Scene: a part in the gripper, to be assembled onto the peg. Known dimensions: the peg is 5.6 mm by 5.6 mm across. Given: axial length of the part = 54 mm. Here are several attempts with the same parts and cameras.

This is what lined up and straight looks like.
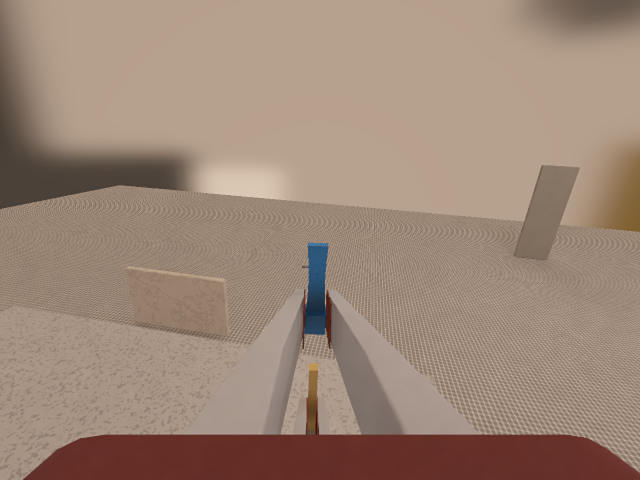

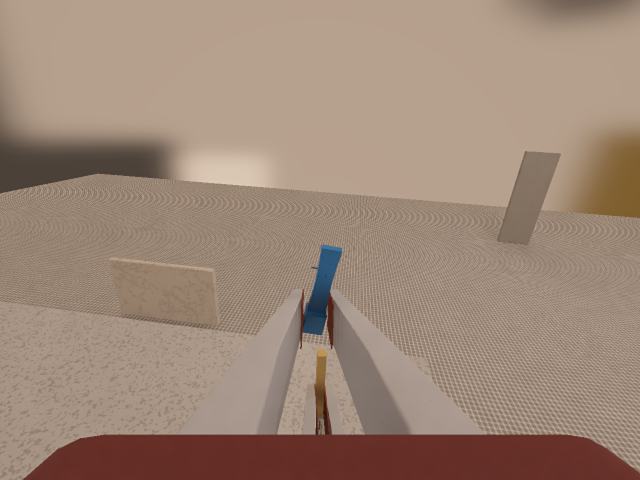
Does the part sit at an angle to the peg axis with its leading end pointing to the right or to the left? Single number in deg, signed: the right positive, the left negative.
-10

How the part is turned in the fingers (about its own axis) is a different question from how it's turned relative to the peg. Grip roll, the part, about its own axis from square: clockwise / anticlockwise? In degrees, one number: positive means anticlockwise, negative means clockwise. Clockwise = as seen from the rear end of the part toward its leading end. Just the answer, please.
0

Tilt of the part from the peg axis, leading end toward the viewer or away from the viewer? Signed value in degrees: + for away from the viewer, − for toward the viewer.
1

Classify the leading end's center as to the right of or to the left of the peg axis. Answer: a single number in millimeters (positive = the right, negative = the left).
-6.7
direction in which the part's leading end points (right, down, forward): [-0.21, 0.89, 0.40]

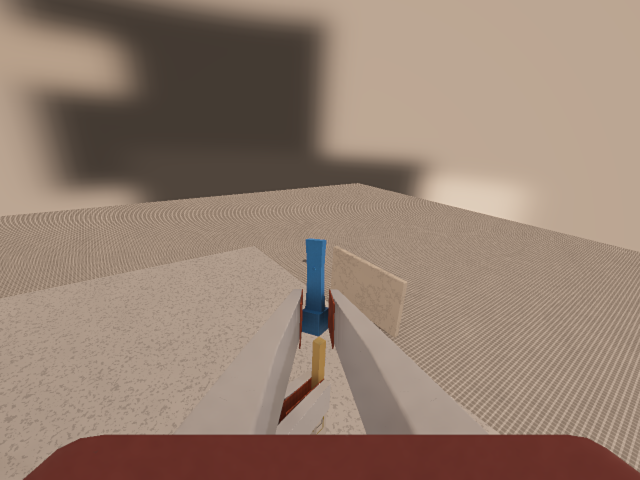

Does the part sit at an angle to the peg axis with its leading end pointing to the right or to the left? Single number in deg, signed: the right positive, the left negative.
2

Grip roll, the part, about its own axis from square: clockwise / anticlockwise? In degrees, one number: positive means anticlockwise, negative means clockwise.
-30

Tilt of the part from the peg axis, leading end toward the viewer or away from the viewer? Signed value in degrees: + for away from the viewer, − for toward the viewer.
-12

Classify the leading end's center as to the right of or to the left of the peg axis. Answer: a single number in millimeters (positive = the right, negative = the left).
-2.9
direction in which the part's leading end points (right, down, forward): [-0.01, 0.99, 0.16]

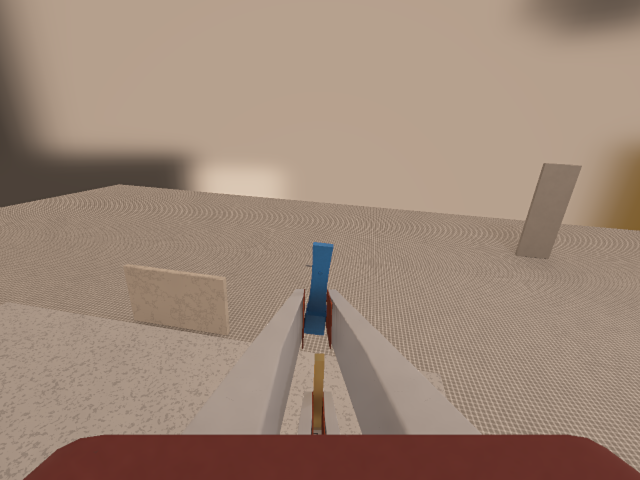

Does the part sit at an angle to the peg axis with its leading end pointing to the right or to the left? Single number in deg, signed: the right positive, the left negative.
-3

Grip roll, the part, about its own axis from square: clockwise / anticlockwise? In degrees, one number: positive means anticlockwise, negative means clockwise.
-5

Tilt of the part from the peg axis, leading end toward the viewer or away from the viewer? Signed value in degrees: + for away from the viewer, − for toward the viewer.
0

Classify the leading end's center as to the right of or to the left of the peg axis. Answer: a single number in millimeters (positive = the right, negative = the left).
-3.7
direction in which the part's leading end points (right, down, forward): [-0.09, 0.93, 0.35]

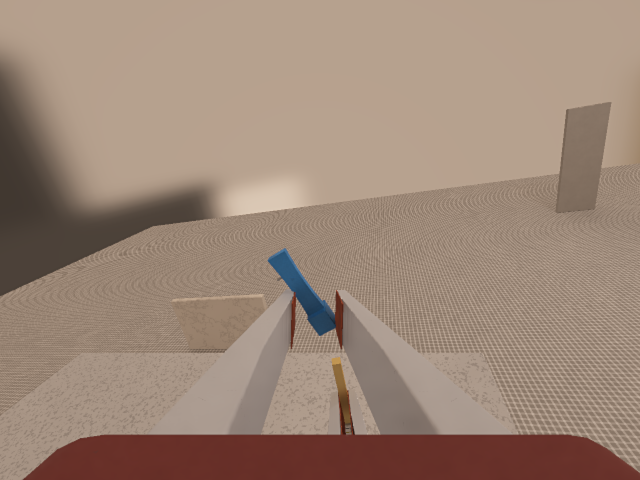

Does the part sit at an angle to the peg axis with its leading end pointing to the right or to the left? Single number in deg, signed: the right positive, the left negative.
20

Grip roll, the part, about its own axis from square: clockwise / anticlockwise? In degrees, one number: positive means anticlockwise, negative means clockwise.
-1

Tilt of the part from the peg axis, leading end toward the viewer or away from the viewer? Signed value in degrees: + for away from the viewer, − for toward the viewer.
-3
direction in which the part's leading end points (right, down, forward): [0.52, 0.80, 0.29]

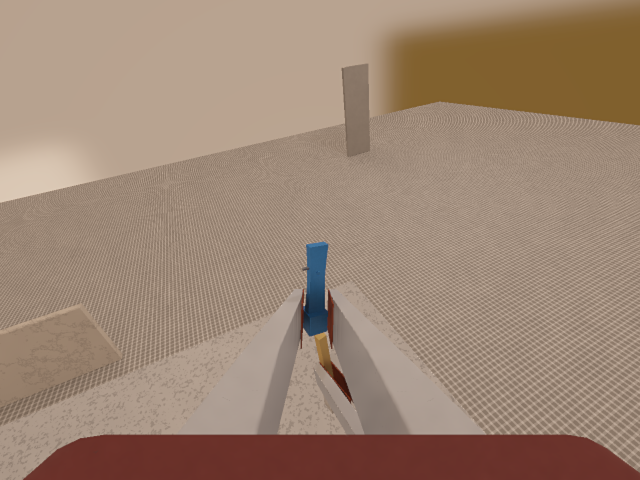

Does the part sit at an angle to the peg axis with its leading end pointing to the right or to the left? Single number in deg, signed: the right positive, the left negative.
-11

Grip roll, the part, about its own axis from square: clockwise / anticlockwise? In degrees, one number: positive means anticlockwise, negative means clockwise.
26

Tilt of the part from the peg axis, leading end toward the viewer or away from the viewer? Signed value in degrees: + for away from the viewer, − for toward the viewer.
-12

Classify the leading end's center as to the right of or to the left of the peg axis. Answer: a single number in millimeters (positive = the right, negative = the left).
-2.6
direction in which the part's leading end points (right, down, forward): [-0.04, 0.93, 0.35]

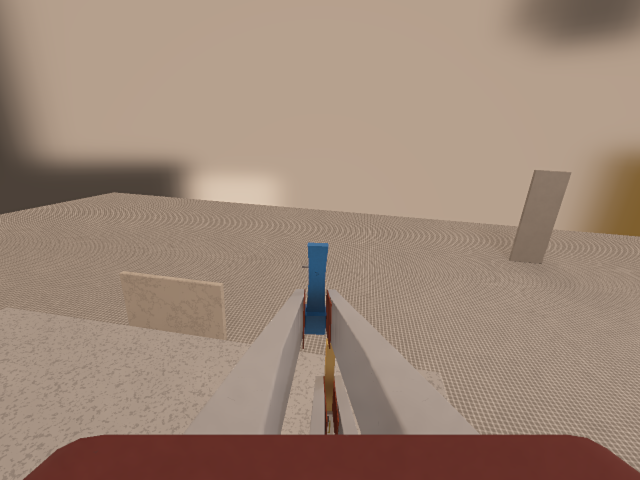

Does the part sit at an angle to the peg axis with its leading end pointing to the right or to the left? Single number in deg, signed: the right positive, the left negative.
0

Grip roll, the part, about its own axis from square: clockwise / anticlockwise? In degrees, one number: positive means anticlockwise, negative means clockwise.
0

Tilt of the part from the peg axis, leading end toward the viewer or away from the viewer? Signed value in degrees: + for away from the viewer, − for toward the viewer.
2

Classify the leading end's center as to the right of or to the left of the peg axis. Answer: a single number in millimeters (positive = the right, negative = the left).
-10.1
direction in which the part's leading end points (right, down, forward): [-0.04, 0.93, 0.35]

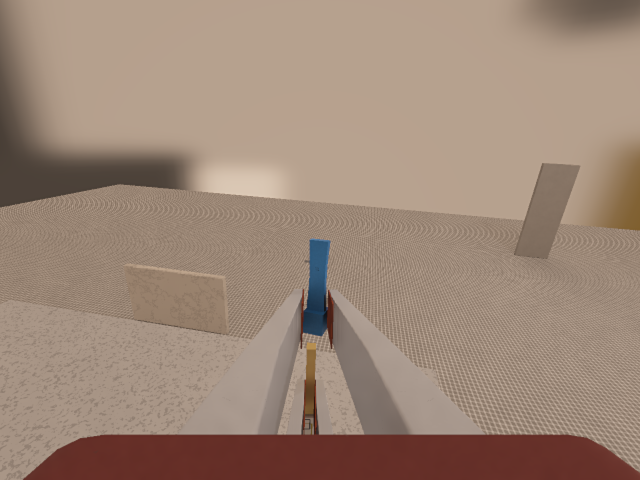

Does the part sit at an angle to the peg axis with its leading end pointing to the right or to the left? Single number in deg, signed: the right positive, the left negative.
-1

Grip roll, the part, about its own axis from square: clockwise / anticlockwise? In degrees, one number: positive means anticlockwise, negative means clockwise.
-20

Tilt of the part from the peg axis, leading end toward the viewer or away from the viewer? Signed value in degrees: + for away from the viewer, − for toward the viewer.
-11

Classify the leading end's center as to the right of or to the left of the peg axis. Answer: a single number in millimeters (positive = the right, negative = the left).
2.0
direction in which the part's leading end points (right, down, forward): [-0.05, 0.98, 0.17]
